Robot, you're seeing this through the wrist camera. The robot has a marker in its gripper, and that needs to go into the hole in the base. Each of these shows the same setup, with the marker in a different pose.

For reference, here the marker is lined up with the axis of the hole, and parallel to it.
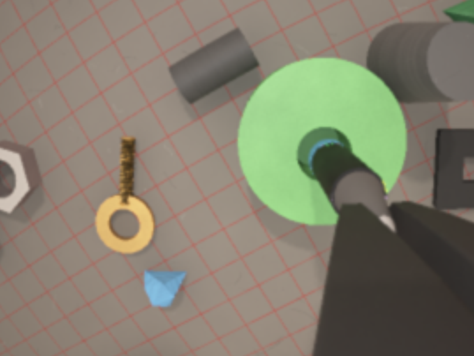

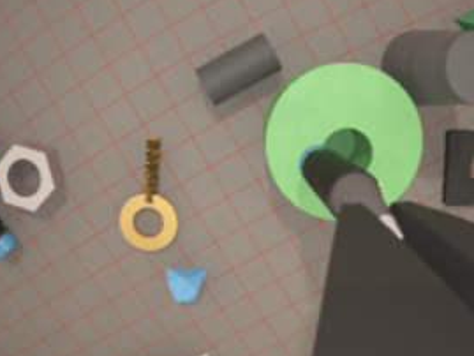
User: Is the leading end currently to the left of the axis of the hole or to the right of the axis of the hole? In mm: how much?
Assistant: Left, 16 mm
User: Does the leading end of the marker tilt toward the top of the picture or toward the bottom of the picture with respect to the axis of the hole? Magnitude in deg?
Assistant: Down, 1 degree
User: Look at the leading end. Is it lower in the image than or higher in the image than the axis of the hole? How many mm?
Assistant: Lower, 1 mm
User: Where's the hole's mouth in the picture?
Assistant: (347, 154)

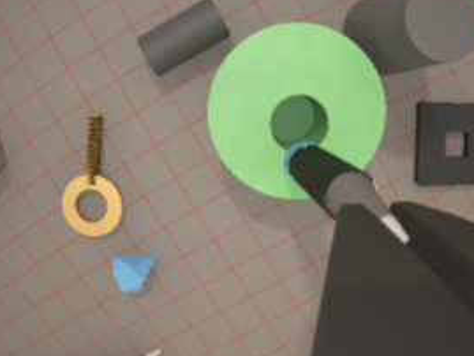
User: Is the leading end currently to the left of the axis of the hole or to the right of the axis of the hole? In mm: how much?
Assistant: Right, 1 mm
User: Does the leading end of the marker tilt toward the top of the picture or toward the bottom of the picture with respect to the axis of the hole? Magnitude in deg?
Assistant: 0 degrees
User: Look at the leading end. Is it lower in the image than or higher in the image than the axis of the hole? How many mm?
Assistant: Lower, 15 mm
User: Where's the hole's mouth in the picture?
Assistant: (299, 123)

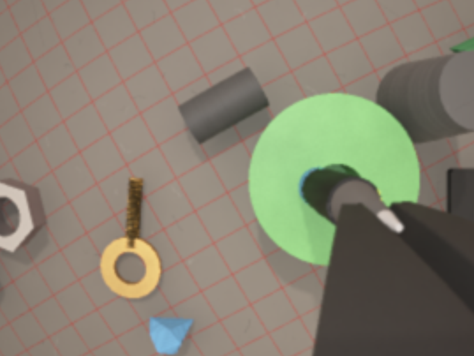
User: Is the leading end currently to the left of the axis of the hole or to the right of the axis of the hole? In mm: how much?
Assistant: Left, 9 mm
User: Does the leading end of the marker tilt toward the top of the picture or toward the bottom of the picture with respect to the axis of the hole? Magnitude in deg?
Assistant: 0 degrees
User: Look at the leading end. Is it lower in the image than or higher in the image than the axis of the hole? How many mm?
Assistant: Higher, 3 mm
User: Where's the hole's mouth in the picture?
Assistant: (337, 192)
